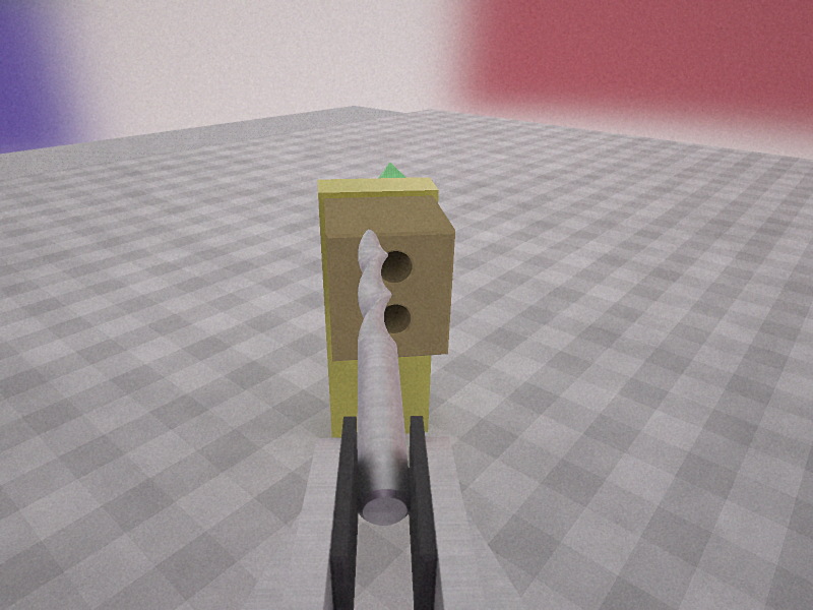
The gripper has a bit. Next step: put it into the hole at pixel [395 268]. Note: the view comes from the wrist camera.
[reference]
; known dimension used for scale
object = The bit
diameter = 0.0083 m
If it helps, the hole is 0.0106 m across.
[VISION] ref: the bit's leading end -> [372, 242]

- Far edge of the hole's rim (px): [399, 283]
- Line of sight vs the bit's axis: 26 degrees
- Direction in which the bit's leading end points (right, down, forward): [-0.07, -0.54, 0.84]
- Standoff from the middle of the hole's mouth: 6 mm
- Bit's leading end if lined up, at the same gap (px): [397, 275]
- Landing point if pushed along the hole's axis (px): [370, 235]

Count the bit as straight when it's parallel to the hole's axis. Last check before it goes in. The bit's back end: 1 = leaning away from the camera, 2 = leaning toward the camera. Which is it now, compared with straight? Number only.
1

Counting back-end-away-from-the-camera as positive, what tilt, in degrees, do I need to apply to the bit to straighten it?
-4 degrees

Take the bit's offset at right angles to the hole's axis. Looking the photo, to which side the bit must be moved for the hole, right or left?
Right

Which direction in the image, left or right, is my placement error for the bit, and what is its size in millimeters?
Left, 4 mm

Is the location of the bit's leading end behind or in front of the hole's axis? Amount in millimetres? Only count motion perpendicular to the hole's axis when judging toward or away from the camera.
12 mm in front

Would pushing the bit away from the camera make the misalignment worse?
No

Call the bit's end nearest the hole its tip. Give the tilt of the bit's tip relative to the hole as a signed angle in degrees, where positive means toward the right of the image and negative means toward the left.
+5°

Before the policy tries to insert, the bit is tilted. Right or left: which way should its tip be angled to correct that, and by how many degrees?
Left, 5 degrees
